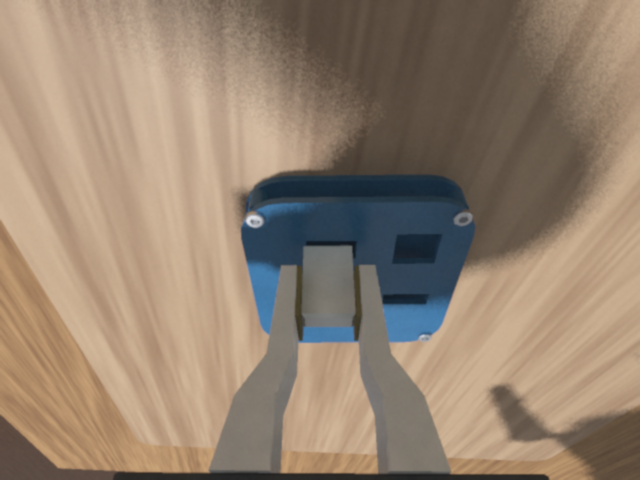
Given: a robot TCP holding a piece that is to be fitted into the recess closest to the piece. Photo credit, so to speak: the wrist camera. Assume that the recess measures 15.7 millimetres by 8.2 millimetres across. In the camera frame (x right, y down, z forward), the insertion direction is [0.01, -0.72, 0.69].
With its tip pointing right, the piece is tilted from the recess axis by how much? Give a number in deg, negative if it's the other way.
0
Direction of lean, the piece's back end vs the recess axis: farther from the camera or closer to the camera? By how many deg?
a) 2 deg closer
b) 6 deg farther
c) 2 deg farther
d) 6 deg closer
b
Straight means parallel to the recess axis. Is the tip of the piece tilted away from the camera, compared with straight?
No
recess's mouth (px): [331, 250]
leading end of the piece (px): [327, 251]
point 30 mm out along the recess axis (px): [332, 334]
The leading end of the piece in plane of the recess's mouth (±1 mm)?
yes
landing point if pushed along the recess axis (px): [327, 250]
